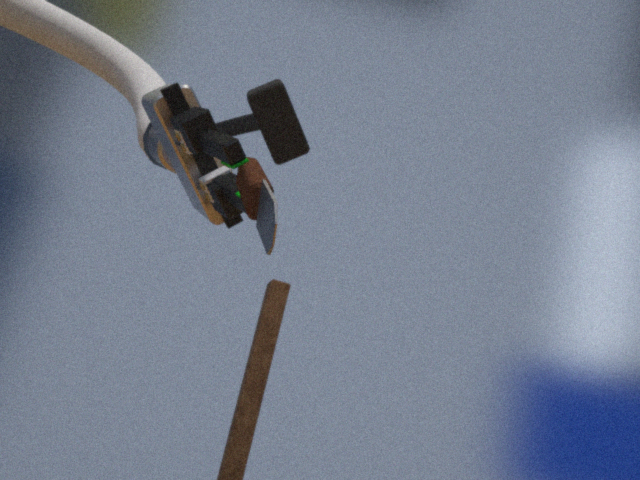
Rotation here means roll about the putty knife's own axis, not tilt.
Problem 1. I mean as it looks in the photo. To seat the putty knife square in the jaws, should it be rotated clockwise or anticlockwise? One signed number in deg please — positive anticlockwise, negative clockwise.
31

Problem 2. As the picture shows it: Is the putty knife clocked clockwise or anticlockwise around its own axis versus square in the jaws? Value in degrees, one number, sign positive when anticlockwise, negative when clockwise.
-31

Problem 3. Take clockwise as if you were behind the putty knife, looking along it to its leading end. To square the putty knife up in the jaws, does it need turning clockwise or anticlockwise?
clockwise

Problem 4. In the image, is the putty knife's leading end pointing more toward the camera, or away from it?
toward
